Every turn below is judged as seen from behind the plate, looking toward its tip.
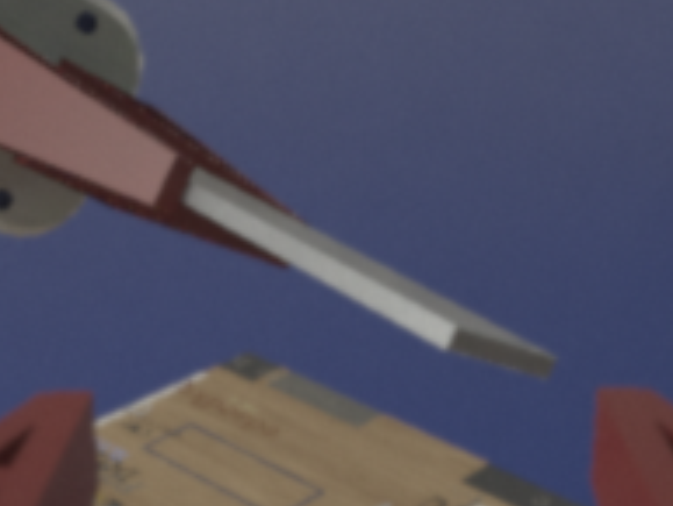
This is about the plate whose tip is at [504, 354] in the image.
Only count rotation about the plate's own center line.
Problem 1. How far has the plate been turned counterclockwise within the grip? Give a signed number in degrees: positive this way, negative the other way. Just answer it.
-6
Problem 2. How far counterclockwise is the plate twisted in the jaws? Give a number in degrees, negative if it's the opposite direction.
-6
